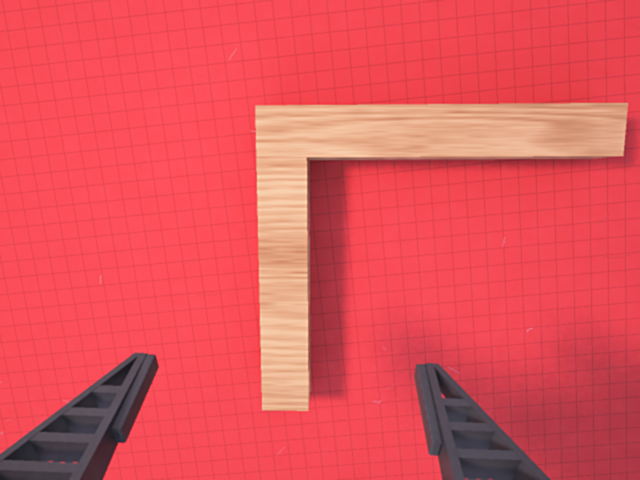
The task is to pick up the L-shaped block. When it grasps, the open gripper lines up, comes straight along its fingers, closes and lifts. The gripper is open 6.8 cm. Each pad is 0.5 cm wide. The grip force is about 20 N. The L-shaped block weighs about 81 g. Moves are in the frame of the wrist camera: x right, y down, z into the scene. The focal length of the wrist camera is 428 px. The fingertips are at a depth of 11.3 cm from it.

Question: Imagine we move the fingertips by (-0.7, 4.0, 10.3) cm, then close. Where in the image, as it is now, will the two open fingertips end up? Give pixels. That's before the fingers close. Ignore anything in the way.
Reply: (220, 381) and (354, 386)

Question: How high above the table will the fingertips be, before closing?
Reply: 0.4 cm

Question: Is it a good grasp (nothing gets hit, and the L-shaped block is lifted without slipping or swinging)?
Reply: Yes.

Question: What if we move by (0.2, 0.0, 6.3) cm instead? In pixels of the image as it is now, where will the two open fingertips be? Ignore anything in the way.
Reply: (219, 317) and (385, 323)

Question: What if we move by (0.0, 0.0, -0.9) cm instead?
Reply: (143, 370) and (423, 380)

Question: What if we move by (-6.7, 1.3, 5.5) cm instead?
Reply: (42, 354) and (213, 361)

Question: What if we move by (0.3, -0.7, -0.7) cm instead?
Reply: (158, 337) and (431, 347)

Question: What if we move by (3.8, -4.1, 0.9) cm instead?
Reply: (303, 207) and (542, 214)

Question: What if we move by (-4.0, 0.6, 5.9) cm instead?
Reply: (114, 332) and (282, 338)

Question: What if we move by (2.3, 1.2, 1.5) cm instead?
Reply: (254, 385) and (481, 394)

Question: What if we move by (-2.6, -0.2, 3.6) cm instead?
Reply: (124, 326) and (317, 333)
